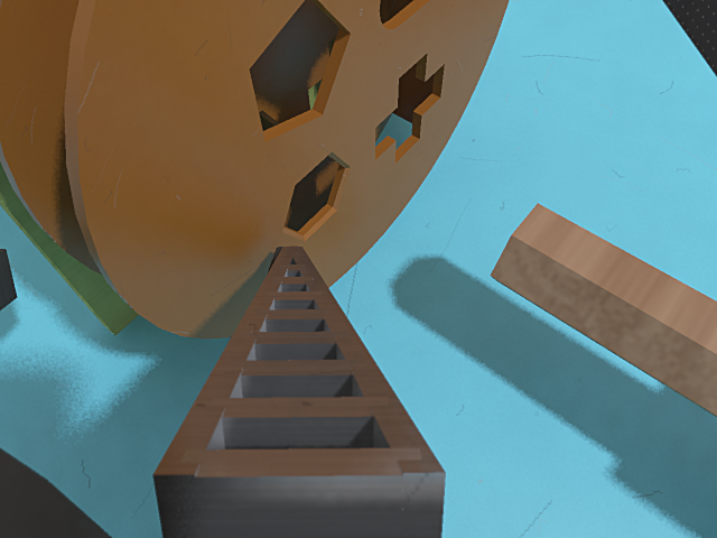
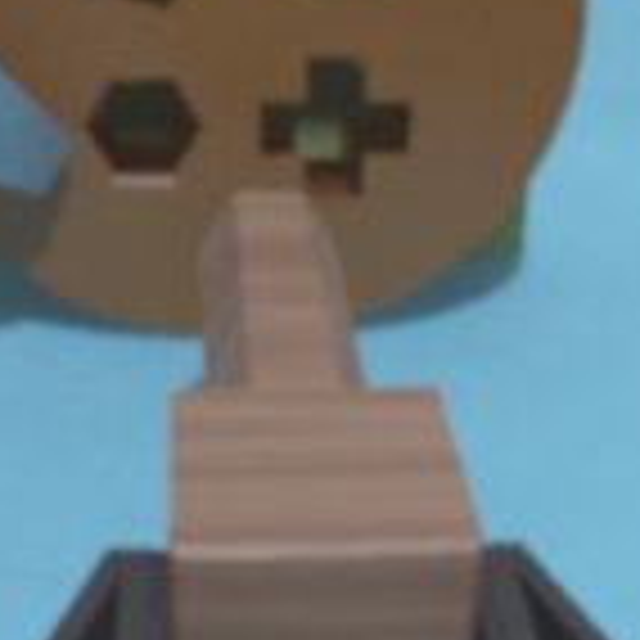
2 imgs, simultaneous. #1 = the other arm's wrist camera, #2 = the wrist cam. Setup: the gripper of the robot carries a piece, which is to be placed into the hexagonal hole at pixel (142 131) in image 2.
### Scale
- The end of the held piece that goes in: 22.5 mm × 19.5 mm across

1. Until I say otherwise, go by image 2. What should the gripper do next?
Move the piece 21.6 mm left and 6.3 mm closer to the camera. Then slide it straight in.
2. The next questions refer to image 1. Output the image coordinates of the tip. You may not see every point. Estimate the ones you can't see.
(515, 243)
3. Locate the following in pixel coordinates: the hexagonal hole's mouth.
(317, 198)
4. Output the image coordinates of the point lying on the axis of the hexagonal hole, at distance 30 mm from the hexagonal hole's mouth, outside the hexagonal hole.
(419, 264)
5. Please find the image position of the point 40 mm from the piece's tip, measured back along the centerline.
(680, 339)
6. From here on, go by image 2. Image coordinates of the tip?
(267, 246)
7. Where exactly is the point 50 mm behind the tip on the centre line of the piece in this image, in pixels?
(286, 391)
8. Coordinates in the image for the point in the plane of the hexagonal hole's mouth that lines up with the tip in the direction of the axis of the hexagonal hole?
(255, 158)
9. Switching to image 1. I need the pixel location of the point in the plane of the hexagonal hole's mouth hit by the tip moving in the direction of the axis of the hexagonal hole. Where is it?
(374, 160)
